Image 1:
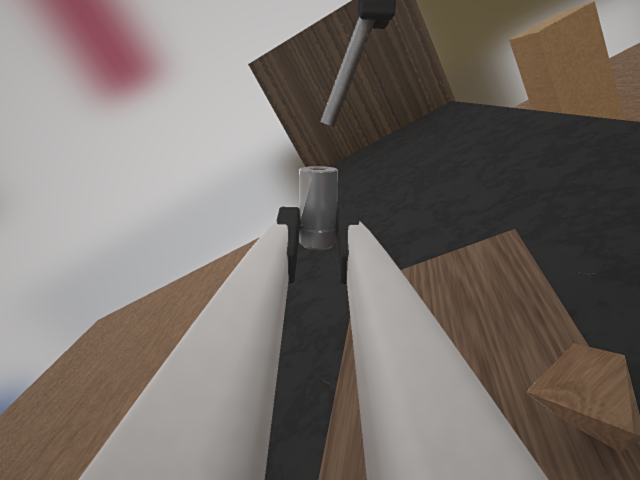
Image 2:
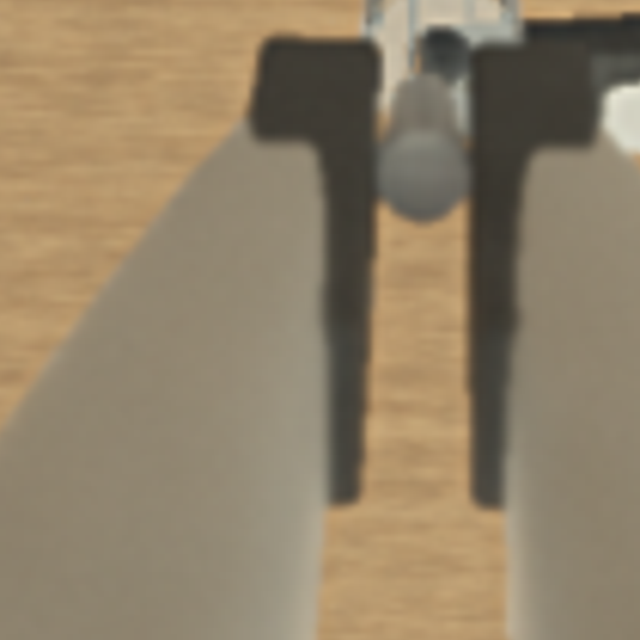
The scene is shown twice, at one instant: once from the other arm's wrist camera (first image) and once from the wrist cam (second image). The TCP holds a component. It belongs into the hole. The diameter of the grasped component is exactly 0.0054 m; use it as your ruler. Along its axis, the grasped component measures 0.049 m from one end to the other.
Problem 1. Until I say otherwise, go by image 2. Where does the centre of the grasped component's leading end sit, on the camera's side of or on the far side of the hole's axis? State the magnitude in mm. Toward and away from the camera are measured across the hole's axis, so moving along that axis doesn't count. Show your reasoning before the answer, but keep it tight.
Image 2: leading end at (423, 107), hole at (440, 60)
Image 1: leading end at (327, 124), hole at (318, 168)
Let g be the gap along the axis, d the offset away from image 2's camera, and s the offset to the right in image 2
s ≈ -1.4 mm
In image 2 it looks 3.7 mm out along the axis: 0.41 g + 0.91 d + 0.01 s = 3.7
In image 1 it looks 15.8 mm out along the axis: 0.99 g - 0.14 s = 15.8
Solving: g = 15.8 mm, d = -3.0 mm
=> 3.0 mm to the camera's side
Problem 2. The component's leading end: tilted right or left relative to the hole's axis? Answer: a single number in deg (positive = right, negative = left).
0
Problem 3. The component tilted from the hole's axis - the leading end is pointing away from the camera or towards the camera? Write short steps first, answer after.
If it were straight, the component would be seen about 25° from end-on
It's seen about 5° from end-on
Its rear end leans 25 - 5 = 20° towards the camera, so its leading end points away from the camera
=> away
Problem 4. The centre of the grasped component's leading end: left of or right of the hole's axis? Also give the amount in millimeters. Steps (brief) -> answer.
Leading end at (423, 107), hole at (440, 60)
Gap along the axis ≈ 15.7 mm
Pushed straight in, it lands at (425, 28)
Its miss has a component of 16.3 px left
Scale that way ≈ 11.69 px/mm
Offset = 16.3 / 11.69 = 1.4 mm
=> 1.4 mm left
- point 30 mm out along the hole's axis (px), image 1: (319, 81)
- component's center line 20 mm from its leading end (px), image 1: (348, 68)
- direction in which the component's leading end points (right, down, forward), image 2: [-0.02, -0.12, 0.99]
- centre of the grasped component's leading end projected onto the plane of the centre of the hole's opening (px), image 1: (326, 168)
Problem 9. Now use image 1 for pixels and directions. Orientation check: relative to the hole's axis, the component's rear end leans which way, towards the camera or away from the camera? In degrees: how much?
0°
